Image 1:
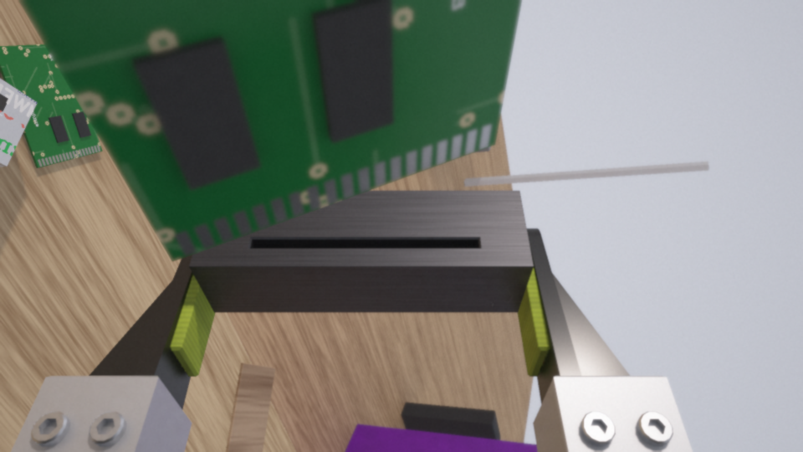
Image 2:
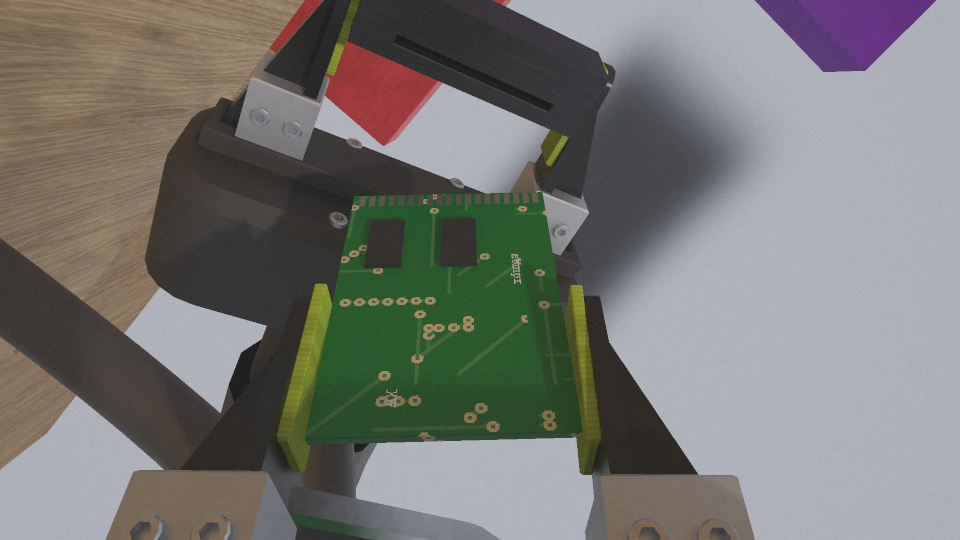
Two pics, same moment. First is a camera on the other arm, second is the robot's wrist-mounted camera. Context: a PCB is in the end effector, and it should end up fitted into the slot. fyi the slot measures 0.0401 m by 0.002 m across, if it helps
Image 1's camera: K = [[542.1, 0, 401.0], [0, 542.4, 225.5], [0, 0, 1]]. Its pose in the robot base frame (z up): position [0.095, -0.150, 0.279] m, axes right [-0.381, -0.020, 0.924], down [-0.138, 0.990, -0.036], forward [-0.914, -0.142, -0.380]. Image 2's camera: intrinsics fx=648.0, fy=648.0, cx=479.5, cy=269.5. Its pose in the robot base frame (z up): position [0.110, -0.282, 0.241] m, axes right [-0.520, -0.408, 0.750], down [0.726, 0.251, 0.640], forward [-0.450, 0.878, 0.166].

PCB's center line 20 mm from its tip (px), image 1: (326, 41)
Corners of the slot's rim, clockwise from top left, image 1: (251, 238), (478, 238), (479, 247), (249, 247)
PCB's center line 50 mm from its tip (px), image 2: (445, 384)
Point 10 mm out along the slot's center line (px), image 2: (477, 95)
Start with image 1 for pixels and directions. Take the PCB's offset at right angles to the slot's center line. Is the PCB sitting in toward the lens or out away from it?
in
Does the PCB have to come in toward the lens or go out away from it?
out
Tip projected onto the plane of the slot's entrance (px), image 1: (360, 318)
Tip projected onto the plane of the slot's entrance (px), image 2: (449, 127)
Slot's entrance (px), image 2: (476, 75)
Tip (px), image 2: (448, 196)
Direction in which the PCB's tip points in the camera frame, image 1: [0.00, 0.62, 0.79]
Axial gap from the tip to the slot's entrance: 29.6 mm
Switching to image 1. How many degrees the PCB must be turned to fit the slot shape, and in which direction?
26° clockwise
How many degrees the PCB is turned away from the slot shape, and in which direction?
26° counterclockwise
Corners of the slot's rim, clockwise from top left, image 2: (396, 35), (552, 105), (548, 112), (393, 43)
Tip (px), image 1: (345, 194)
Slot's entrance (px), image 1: (364, 242)
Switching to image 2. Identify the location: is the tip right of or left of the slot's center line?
Left
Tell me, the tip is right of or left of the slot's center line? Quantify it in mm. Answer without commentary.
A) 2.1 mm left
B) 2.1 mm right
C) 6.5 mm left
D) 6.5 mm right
C
